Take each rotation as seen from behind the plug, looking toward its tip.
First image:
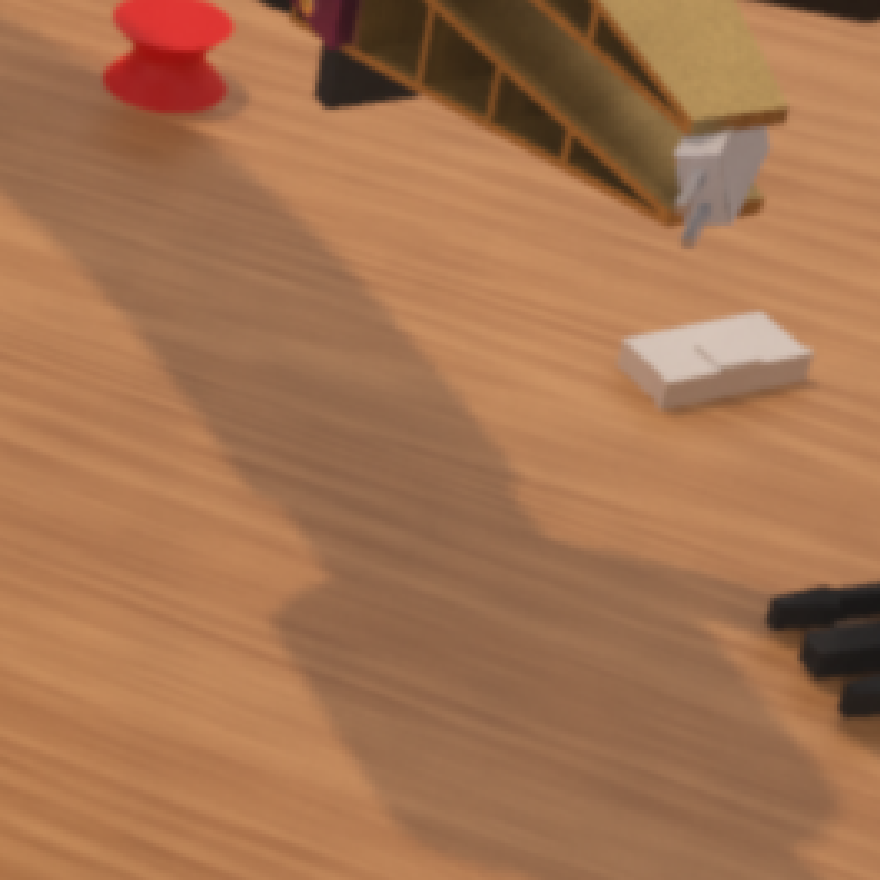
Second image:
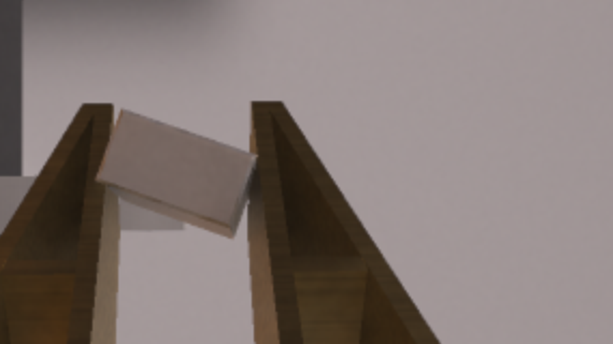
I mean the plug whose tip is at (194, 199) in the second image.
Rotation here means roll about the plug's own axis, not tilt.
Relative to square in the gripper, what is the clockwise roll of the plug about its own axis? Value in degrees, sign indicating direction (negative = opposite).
20
